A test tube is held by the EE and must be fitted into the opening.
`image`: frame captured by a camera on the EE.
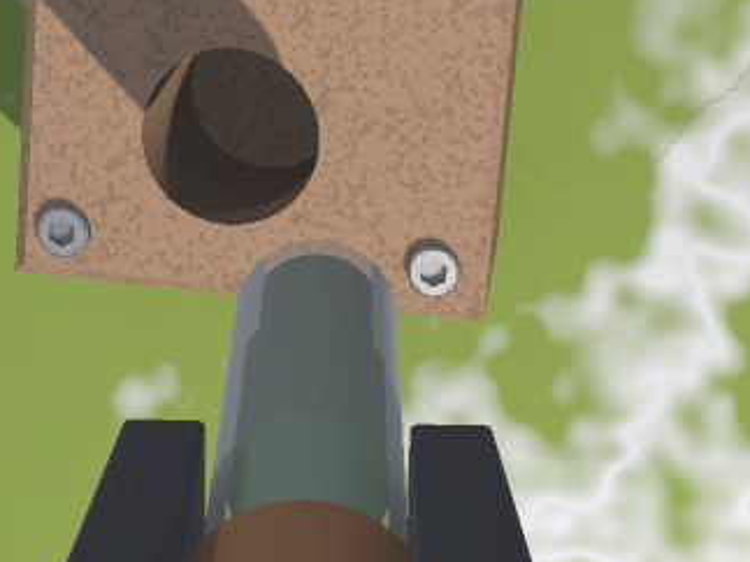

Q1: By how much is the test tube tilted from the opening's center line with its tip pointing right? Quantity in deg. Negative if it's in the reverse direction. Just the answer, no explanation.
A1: -6

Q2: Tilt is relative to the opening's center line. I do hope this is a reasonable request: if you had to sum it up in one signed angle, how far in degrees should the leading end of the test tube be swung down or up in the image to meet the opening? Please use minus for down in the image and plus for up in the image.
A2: -6°

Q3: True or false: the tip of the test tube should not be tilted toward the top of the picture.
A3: True

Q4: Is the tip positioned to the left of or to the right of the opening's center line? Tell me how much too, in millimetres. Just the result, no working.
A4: 12.4 mm right

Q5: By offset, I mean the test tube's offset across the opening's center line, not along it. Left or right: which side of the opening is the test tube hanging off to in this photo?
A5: right

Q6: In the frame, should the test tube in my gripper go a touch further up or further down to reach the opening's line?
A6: up

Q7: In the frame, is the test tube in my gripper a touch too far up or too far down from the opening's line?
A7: down
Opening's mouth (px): (230, 137)
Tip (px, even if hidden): (316, 311)
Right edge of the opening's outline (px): (319, 139)
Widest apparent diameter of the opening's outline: 181 px
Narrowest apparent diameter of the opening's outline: 173 px
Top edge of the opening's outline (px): (229, 48)
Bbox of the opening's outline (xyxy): [141, 48, 319, 224]
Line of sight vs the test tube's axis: 22°
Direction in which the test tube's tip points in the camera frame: [0.00, -0.34, 0.94]

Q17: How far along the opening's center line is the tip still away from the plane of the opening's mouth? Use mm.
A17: Can't tell exactly when looking along the axis: probably 10 to 33 mm. A look from the side would settle it.
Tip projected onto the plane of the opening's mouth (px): (350, 236)
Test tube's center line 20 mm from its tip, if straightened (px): (286, 378)
